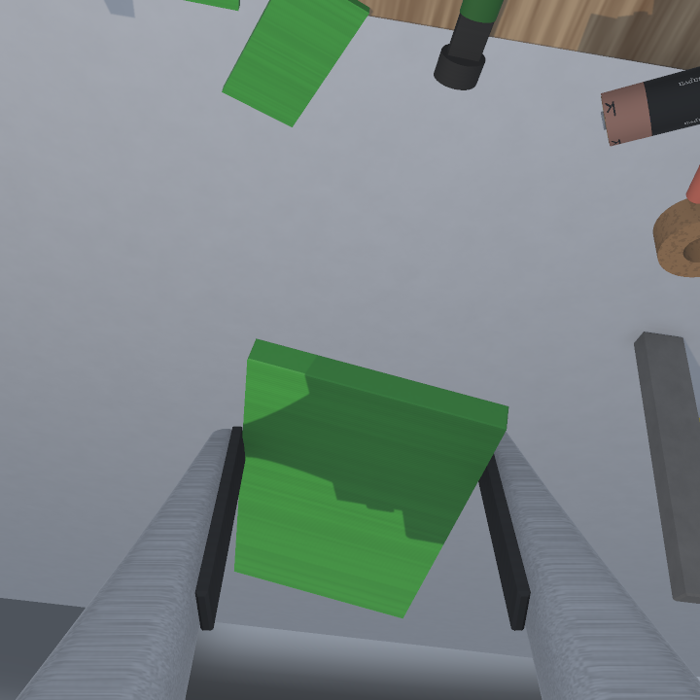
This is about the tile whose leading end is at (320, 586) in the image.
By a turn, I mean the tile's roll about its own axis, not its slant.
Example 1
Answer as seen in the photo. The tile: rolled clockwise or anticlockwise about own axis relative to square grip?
clockwise
